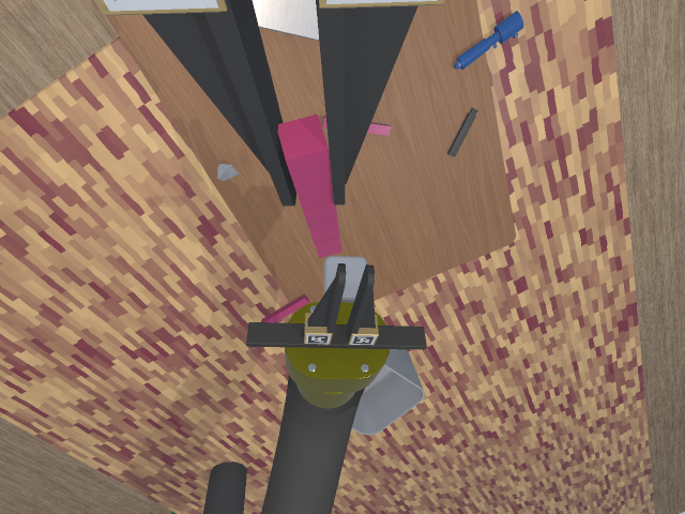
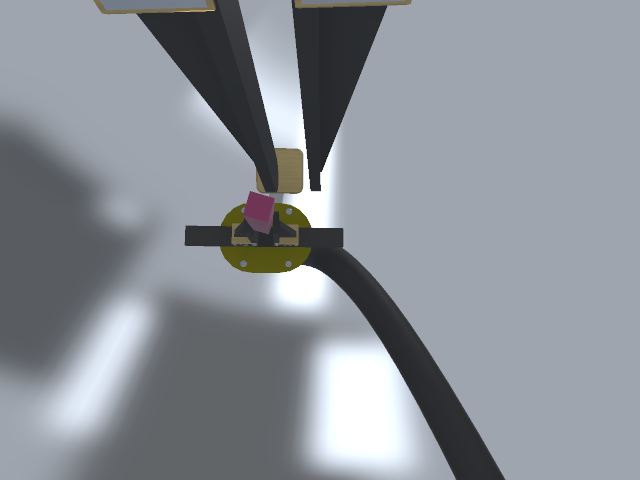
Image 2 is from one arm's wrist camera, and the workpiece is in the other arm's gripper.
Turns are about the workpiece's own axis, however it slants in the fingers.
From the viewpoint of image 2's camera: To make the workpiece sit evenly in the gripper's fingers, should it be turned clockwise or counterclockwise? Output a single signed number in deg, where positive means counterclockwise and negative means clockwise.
15

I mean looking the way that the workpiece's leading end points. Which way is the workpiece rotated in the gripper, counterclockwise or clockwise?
counterclockwise

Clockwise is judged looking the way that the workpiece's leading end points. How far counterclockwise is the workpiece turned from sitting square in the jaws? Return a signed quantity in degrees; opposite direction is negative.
15
